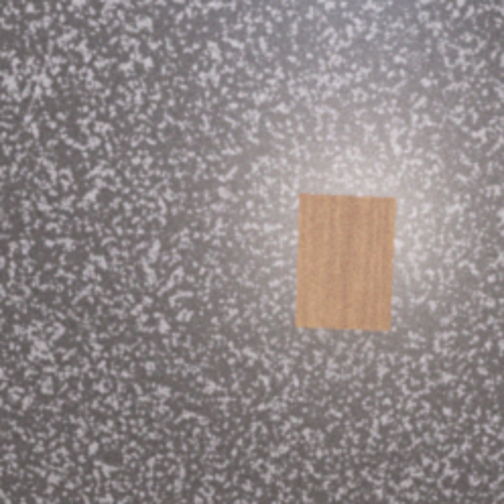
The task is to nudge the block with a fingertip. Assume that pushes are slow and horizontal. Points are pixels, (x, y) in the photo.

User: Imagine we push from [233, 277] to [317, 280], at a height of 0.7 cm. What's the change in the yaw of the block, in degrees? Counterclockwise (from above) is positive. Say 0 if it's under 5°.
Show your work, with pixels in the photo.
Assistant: In the photo, it goes mostly right.
The center of mass is at [346, 261].
The push's line passes below the center of mass.
Pushing right, below the center of mass, turns it counterclockwise.
Answer: 12
